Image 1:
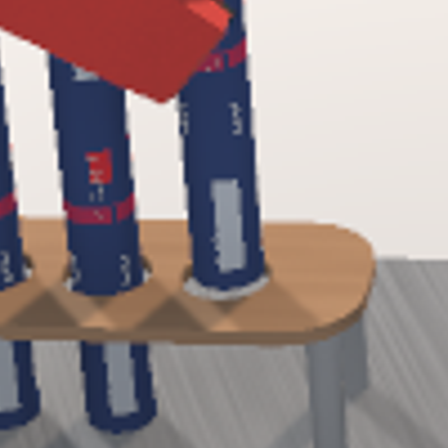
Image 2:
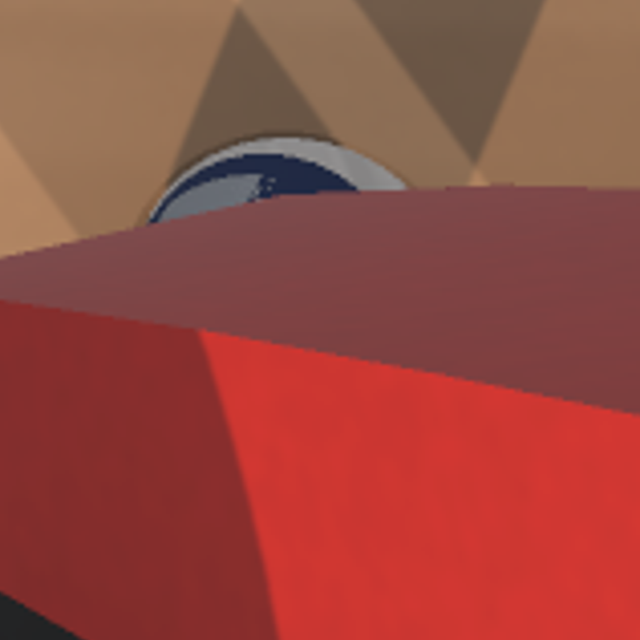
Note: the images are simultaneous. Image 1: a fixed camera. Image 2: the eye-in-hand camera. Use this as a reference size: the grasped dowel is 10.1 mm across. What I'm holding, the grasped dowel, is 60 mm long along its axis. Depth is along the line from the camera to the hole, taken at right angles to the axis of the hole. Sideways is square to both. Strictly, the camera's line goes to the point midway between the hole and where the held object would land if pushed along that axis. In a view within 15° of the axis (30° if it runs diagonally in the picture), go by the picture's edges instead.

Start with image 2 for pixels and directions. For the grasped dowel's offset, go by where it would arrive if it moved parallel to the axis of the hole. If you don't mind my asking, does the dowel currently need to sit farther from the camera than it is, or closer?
farther
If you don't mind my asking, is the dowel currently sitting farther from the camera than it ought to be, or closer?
closer
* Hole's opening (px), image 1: x=225, y=275
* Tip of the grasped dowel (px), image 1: x=228, y=271
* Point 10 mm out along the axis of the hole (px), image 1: x=220, y=213
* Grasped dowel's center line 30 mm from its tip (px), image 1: x=212, y=82
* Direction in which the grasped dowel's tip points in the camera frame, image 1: [0.05, 0.90, 0.44]
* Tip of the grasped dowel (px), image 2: x=271, y=291
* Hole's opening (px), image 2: x=293, y=309
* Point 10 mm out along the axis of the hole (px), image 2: x=259, y=394
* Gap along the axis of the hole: 1 mm
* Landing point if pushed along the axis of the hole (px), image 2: x=274, y=283
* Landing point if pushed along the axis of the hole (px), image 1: x=229, y=278
